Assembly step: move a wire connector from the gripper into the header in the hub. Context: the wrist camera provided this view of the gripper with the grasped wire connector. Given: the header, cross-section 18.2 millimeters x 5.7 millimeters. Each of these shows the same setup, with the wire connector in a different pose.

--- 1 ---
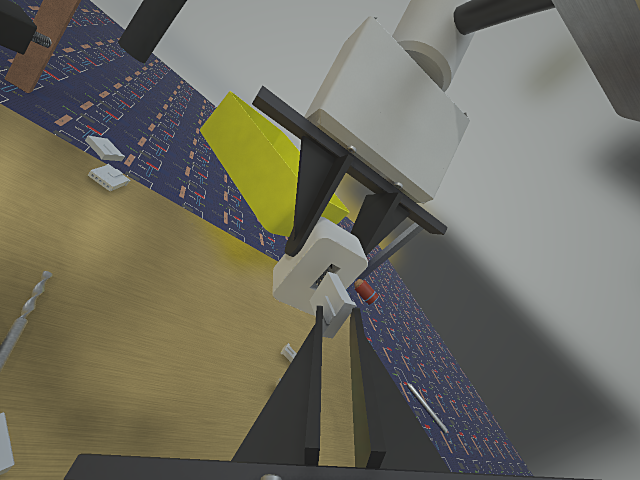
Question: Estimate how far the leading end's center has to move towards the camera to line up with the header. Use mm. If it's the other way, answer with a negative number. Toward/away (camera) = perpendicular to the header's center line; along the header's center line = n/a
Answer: -1.0
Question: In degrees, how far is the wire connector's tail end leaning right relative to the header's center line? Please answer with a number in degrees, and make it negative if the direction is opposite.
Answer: +10
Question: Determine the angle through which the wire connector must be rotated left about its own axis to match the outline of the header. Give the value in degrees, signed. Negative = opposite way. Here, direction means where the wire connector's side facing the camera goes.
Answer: -7
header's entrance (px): [324, 278]
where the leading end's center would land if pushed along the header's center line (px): [321, 277]
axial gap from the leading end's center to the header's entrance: 7.2 mm

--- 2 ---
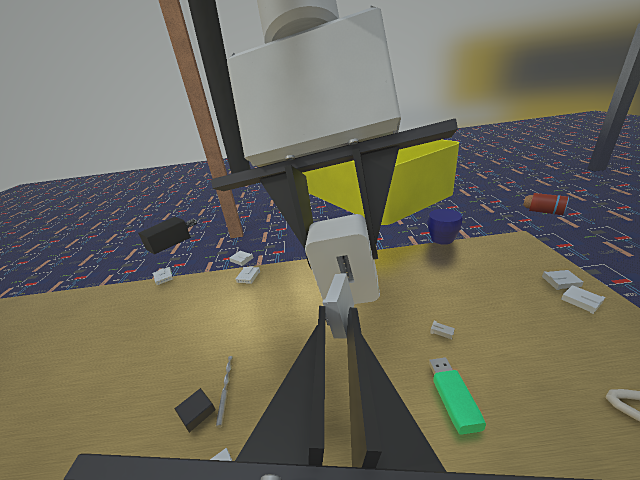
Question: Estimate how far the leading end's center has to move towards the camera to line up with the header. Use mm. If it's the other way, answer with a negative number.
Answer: +1.6
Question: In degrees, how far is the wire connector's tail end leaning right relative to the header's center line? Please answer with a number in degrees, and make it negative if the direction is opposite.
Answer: -10
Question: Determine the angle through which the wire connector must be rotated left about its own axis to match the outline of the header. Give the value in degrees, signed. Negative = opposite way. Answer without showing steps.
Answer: -1
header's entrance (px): [345, 270]
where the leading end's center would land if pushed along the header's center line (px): [345, 272]
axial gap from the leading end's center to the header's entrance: 12.6 mm
